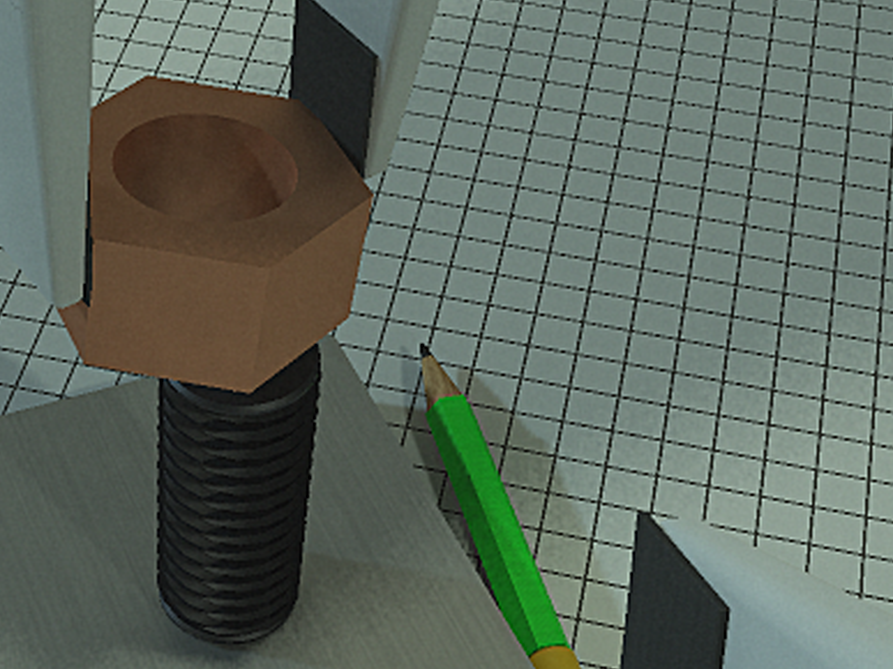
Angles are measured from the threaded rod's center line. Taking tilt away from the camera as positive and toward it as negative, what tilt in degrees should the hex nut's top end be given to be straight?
-5°

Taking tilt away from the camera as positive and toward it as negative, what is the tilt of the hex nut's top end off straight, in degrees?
+5°

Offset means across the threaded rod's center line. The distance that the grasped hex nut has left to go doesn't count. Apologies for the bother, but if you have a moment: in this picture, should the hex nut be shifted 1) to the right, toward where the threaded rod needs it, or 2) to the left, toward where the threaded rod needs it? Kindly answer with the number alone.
1

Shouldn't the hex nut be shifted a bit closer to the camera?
No

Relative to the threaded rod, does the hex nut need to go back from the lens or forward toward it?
Back from the lens, 1.4 mm.

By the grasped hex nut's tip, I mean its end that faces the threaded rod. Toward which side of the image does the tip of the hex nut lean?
Left

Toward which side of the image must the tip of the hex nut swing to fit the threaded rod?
Right
